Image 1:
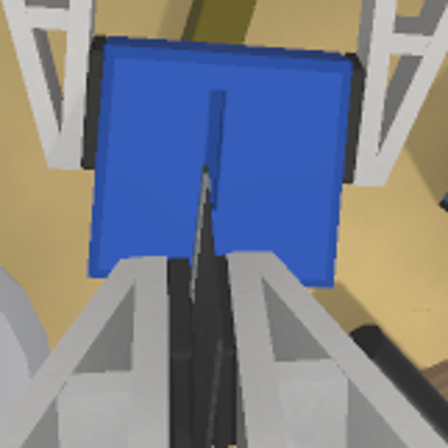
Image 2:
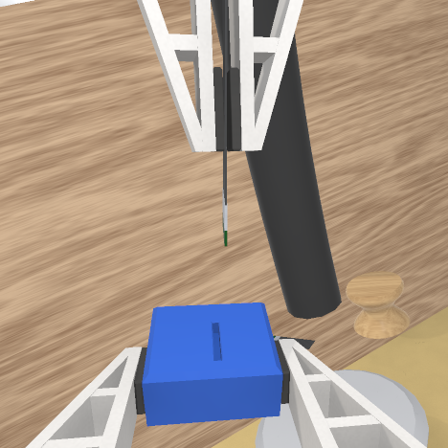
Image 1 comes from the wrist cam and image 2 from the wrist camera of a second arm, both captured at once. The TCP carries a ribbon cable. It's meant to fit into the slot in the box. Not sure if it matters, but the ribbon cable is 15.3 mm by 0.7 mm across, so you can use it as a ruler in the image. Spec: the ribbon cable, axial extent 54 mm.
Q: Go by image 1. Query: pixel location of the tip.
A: (198, 230)
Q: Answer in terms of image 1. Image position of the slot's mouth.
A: (213, 150)
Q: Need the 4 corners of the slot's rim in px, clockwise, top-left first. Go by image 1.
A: (211, 90), (224, 91), (215, 209), (202, 208)
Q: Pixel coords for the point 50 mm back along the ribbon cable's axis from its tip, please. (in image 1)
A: (208, 420)
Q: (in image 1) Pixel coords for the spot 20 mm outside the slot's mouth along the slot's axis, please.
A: (219, 179)
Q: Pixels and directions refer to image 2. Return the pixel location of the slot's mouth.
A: (216, 339)
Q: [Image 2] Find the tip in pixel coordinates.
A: (224, 234)
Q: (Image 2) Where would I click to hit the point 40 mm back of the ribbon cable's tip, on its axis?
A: (224, 58)
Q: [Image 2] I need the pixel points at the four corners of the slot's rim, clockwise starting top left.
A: (212, 322), (218, 321), (221, 359), (214, 360)
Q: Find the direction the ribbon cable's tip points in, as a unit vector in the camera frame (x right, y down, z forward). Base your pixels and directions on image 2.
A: [-0.03, 0.91, 0.42]
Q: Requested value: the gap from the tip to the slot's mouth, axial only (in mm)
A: 29.3 mm
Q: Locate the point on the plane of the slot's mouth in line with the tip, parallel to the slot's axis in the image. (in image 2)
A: (224, 329)
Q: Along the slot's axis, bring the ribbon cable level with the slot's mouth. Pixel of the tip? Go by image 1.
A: (193, 179)
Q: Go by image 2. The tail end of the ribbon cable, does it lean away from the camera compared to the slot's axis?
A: yes
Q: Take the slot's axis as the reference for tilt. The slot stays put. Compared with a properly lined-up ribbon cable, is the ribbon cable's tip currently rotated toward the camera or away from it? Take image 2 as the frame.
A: The tip is rotated 3° toward the camera.
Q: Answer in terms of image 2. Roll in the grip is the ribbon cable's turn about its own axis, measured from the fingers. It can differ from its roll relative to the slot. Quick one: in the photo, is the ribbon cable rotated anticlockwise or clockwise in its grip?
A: It's rotated clockwise in its grip.
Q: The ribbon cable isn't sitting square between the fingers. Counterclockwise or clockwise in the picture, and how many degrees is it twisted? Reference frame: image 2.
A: Clockwise, 7°
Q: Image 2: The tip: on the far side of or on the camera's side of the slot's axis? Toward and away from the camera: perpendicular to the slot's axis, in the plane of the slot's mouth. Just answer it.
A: far side
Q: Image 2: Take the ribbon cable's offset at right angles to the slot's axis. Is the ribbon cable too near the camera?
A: No
